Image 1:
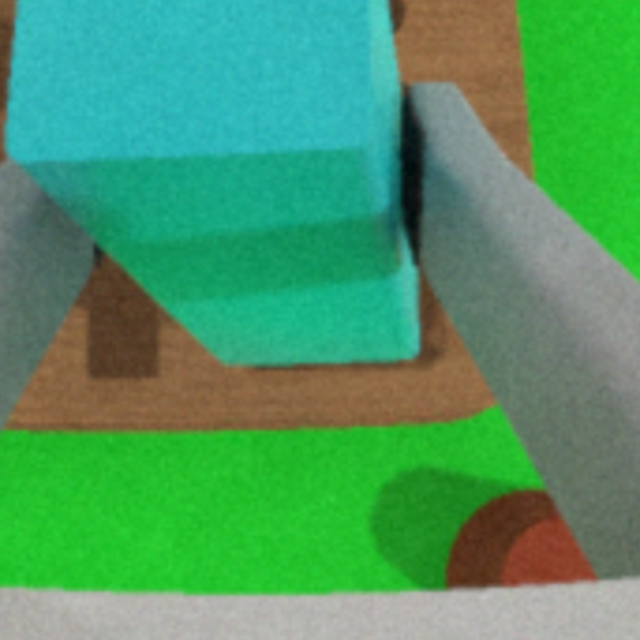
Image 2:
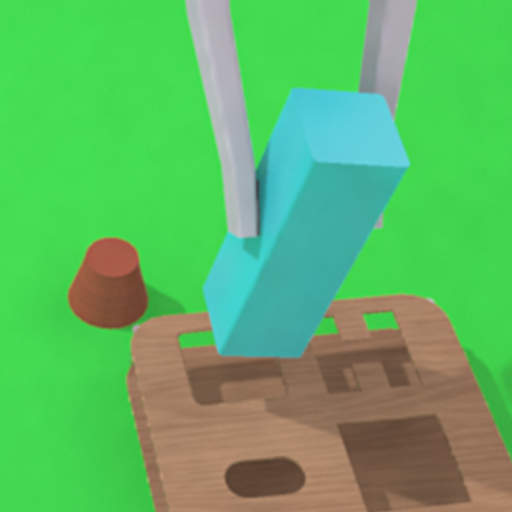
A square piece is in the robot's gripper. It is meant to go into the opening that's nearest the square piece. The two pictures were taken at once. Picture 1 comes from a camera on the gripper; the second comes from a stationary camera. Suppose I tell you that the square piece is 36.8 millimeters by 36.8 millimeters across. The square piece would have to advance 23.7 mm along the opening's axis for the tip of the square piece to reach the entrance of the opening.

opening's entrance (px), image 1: (341, 272)
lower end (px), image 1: (316, 265)
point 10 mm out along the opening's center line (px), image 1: (344, 262)
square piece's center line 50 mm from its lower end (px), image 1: (277, 182)
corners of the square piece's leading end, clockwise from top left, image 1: (219, 175), (412, 166), (419, 359), (216, 365)
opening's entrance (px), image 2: (231, 363)
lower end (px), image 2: (251, 321)
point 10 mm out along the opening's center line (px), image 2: (234, 348)
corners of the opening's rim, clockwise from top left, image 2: (177, 332), (264, 323), (288, 395), (196, 405)
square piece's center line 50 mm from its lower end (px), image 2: (290, 243)
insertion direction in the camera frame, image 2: [-0.05, 0.67, 0.74]
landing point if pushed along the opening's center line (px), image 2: (244, 356)
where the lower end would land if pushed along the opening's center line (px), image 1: (310, 288)

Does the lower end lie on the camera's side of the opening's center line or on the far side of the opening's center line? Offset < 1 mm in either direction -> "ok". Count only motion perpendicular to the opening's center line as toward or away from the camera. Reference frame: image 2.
far side

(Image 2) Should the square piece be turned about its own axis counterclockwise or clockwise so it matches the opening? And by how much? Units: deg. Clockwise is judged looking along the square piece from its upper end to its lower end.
counterclockwise, 1°

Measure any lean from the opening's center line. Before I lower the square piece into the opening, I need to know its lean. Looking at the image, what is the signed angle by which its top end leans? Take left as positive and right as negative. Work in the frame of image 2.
-9°

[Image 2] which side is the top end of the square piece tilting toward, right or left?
right

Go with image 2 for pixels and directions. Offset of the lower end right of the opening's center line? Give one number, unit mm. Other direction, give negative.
5

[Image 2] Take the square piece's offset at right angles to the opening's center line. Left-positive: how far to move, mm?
5 mm

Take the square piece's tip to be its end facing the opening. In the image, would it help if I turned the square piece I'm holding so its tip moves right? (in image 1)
No

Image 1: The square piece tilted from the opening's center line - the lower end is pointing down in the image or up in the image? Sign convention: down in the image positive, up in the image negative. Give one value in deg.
3

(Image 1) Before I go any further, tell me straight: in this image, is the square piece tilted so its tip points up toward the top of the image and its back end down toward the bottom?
No
